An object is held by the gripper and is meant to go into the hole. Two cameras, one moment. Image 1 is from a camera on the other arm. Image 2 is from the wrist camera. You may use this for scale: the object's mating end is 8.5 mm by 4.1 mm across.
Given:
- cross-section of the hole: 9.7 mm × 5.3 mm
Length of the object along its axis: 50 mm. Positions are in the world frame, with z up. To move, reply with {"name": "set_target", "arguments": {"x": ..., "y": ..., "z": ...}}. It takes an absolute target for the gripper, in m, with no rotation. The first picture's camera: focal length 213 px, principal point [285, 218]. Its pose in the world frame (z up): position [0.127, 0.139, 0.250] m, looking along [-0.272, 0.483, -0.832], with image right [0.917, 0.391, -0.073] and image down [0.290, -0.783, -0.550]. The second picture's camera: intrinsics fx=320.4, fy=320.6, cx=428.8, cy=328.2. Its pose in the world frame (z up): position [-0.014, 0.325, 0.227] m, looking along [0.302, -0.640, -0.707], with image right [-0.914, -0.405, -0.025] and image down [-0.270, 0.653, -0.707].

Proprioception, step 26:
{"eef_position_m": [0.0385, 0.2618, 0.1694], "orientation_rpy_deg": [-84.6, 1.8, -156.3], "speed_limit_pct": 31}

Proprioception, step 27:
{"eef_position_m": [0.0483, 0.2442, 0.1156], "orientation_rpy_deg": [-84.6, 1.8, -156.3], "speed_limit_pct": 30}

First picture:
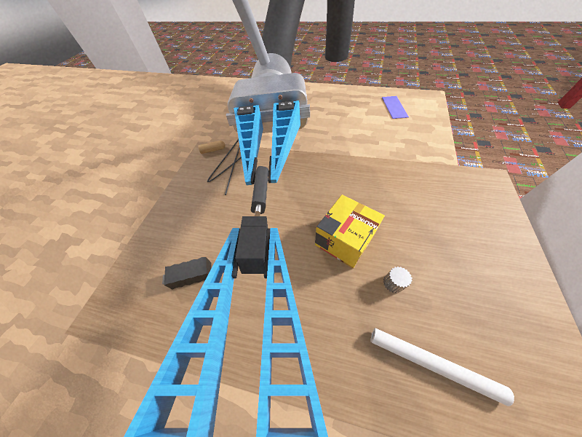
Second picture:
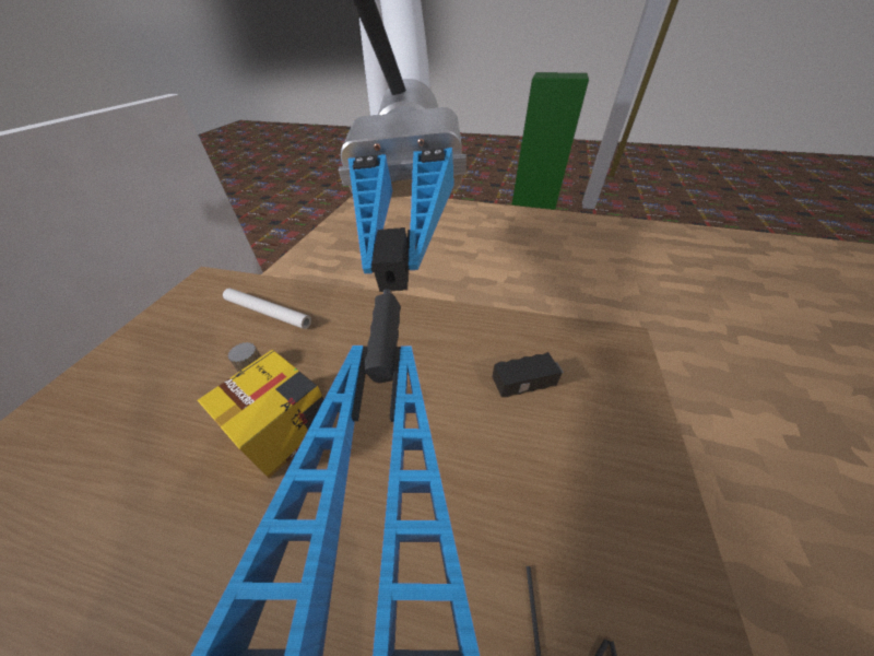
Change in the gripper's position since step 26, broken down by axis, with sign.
[0.0098, -0.0176, -0.0538]
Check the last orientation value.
[-84.6, 1.8, -156.3]
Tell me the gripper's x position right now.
0.0483 m
